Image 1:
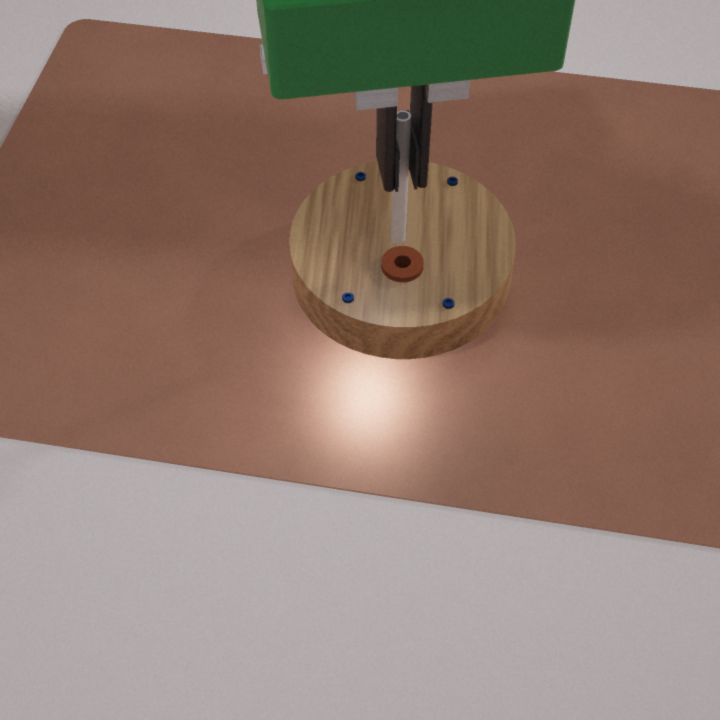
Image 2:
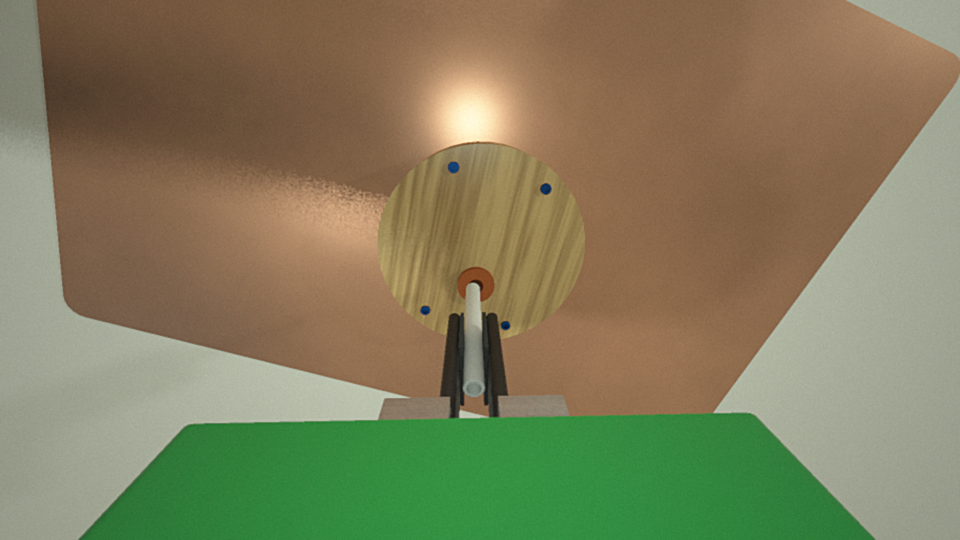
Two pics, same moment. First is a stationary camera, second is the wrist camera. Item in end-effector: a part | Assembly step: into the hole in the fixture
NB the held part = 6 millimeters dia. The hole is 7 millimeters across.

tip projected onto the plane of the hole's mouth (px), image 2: (472, 279)
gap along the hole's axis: 10.7 mm
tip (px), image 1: (398, 238)
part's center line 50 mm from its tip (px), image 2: (473, 357)
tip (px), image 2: (472, 289)
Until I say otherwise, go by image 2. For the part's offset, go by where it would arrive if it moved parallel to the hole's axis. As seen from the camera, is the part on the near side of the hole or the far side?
near
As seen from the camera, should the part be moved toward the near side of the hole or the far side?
far
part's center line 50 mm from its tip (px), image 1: (401, 146)
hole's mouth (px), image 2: (475, 286)
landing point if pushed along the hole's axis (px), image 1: (397, 255)
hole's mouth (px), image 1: (402, 261)
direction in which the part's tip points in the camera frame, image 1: [0.00, 0.59, 0.80]
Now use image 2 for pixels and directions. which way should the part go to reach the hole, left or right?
right
